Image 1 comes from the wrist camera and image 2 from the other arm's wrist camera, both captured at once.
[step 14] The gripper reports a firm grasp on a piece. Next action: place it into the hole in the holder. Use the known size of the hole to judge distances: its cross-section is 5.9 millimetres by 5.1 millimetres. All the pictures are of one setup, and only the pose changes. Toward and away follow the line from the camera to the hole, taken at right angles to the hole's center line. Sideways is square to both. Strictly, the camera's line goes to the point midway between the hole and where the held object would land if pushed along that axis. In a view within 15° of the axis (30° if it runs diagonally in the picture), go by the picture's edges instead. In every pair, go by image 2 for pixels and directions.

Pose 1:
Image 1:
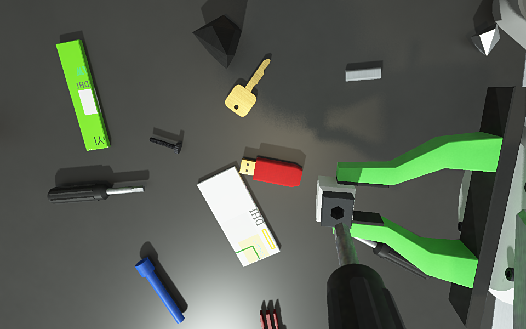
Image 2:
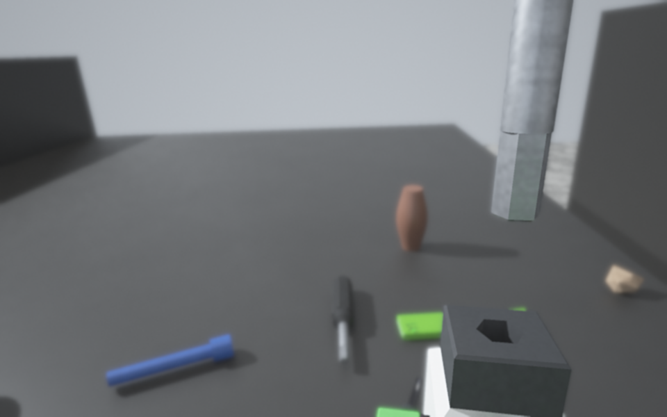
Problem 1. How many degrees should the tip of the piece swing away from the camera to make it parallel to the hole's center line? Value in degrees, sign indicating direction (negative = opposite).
0
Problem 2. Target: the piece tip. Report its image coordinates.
x=514, y=216
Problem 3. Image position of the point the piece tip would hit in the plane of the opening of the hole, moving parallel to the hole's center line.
x=499, y=330
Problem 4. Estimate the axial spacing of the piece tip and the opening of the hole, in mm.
15.7 mm

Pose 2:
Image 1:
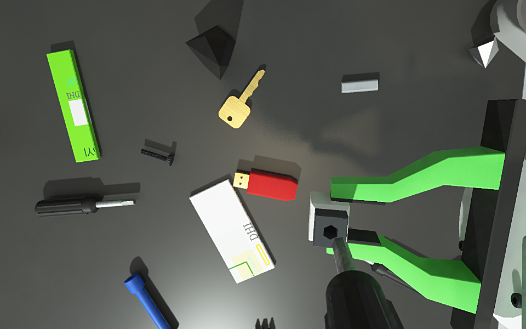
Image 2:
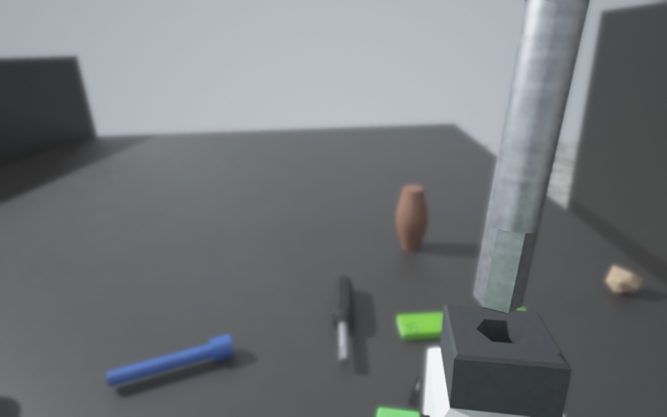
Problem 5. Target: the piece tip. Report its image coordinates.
x=496, y=302
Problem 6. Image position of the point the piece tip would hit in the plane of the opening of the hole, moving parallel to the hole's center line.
x=491, y=343
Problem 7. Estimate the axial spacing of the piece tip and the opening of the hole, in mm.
5.7 mm

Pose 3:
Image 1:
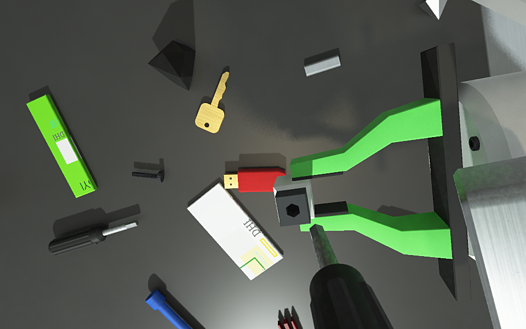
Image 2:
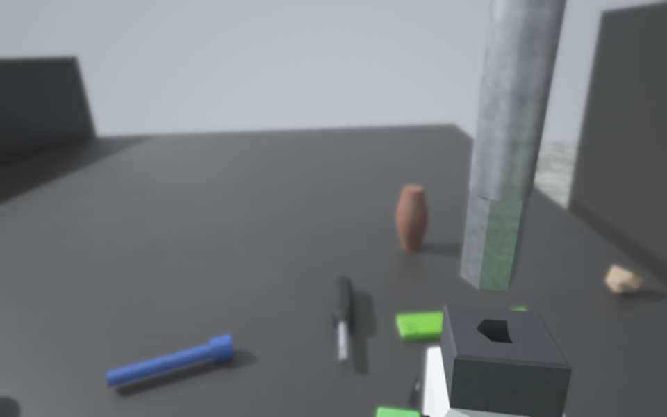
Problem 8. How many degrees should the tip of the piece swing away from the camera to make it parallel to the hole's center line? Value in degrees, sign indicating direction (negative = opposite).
-7
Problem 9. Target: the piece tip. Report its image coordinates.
x=487, y=279
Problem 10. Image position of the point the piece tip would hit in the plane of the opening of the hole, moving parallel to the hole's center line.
x=476, y=370
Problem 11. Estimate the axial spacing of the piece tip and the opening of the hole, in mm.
11.4 mm

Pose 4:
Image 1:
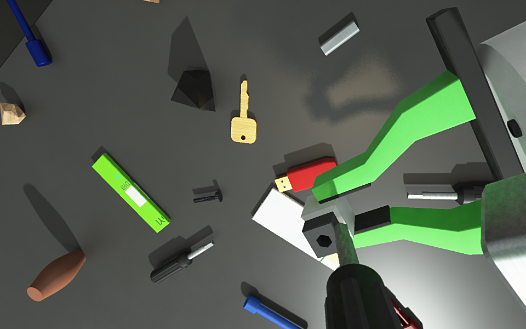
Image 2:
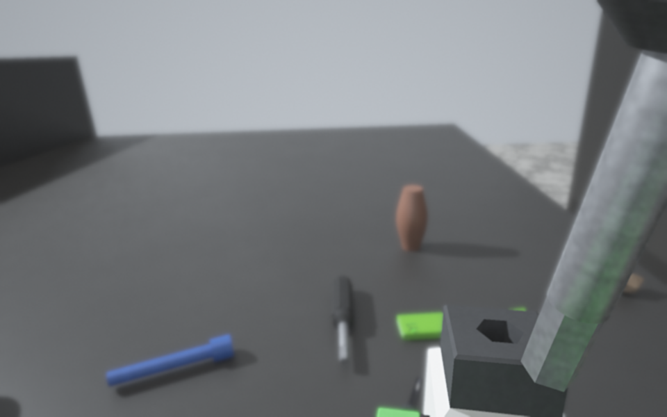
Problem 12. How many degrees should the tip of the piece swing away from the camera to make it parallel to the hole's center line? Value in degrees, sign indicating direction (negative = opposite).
-10
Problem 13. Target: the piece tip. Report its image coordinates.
x=546, y=371
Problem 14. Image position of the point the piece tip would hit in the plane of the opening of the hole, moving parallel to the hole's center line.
x=546, y=376
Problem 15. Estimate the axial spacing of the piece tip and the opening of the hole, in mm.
0.7 mm
